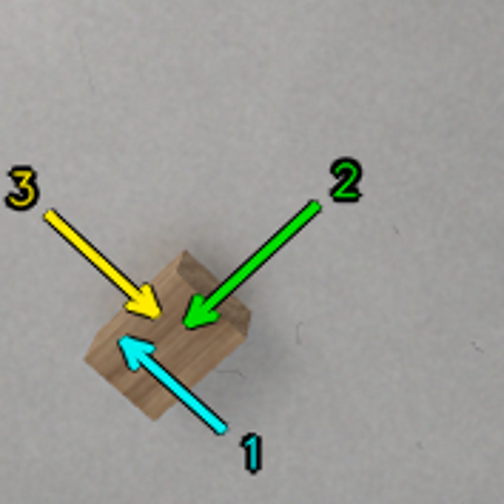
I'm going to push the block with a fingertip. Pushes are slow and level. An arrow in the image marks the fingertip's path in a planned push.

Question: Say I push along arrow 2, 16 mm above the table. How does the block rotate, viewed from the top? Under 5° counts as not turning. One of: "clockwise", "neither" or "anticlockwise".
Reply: neither
